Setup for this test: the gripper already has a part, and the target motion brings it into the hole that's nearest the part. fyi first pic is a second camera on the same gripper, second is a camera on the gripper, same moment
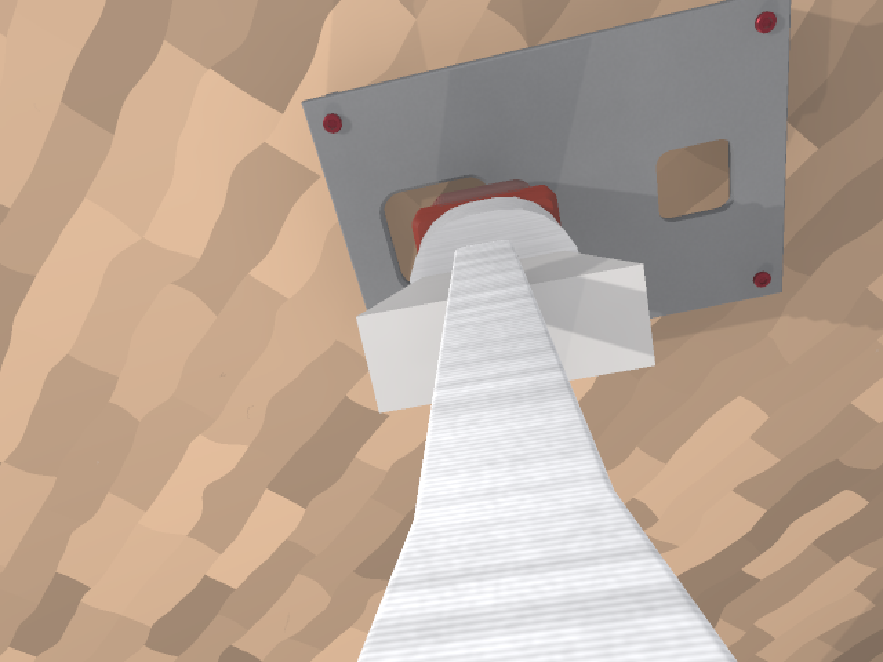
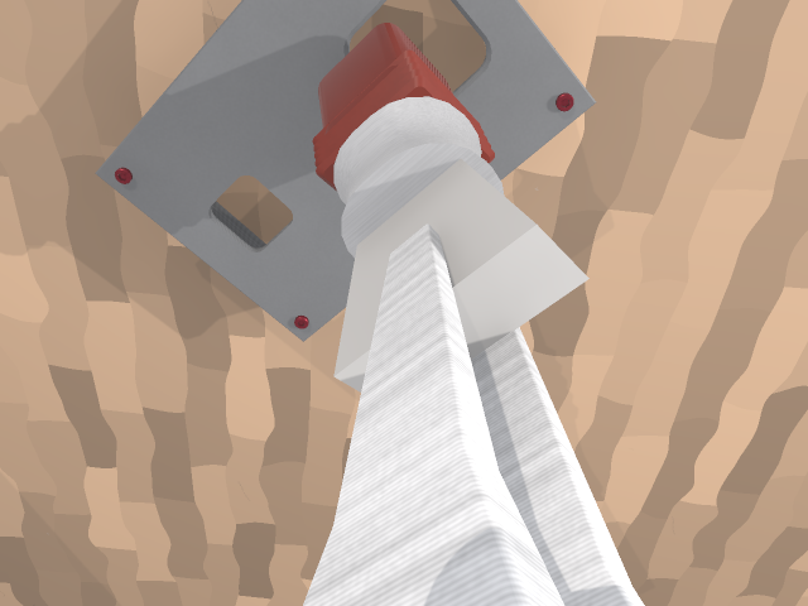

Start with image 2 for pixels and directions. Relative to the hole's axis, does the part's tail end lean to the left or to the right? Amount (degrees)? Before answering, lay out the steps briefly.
Leading end at (383, 88)
50 mm back along its center line: (421, 209)
If it were straight, that would be at (369, 165)
The difference has a component of 51.3 px to the right
At about 5.87 px/mm, that's 51.3 / 5.87 = 8.7 mm
Its tail end leans asin(8.7 / 50) = 10° that way, so its leading end points to the left
So: right, 10 degrees

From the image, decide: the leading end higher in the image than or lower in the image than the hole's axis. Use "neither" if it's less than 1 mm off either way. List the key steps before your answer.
Leading end at (383, 88), hole at (417, 53)
Gap along the axis ≈ 4.5 mm
Pushed straight in, it lands at (384, 83)
Its miss has a component of 30.3 px toward the bottom of the picture
Scale that way ≈ 4.44 px/mm
Offset = 30.3 / 4.44 = 6.8 mm
So: lower

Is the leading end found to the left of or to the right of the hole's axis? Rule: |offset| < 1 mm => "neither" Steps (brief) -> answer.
Leading end at (383, 88), hole at (417, 53)
Gap along the axis ≈ 4.5 mm
Pushed straight in, it lands at (384, 83)
Its miss has a component of 33.4 px to the left
Scale that way ≈ 4.28 px/mm
Offset = 33.4 / 4.28 = 7.8 mm
So: left

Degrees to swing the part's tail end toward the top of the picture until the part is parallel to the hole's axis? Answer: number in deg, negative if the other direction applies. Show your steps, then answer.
Leading end at (383, 88)
50 mm back along its center line: (421, 209)
If it were straight, that would be at (369, 165)
The difference has a component of 47.3 px toward the bottom of the picture
At about 5.51 px/mm, that's 47.3 / 5.51 = 8.6 mm
Its tail end leans asin(8.6 / 50) = 10° that way, so its leading end points toward the top of the picture
So: 10

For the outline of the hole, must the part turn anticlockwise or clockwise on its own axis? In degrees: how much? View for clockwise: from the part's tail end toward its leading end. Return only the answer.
anticlockwise, 1 degree
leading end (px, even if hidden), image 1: (488, 236)
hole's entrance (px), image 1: (444, 236)
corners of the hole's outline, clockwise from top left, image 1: (378, 198), (486, 174), (505, 272), (405, 293)
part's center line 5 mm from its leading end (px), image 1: (489, 239)
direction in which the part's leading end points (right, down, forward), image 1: [0.03, -0.29, 0.96]
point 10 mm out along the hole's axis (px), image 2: (417, 62)
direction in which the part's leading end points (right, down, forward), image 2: [-0.15, -0.67, 0.73]
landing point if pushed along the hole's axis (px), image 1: (486, 228)
